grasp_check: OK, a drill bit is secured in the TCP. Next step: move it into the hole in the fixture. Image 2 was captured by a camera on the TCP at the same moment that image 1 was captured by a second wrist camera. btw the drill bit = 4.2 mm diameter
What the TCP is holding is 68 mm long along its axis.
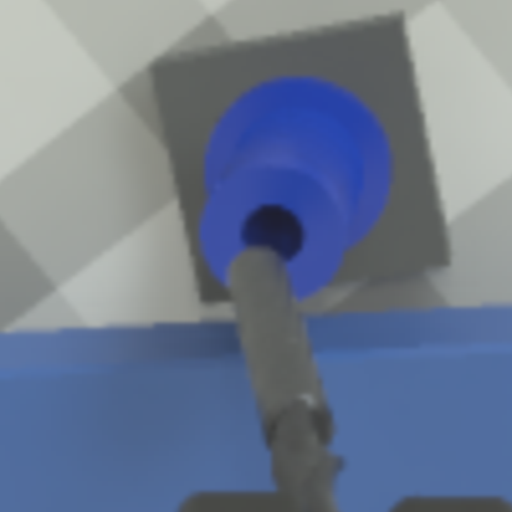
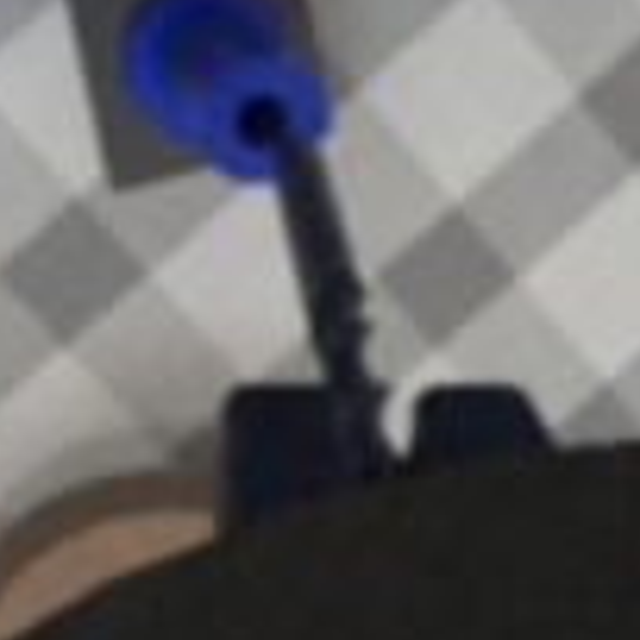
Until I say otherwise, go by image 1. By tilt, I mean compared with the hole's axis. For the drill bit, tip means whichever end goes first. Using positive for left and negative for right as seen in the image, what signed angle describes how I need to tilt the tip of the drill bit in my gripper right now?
-10°
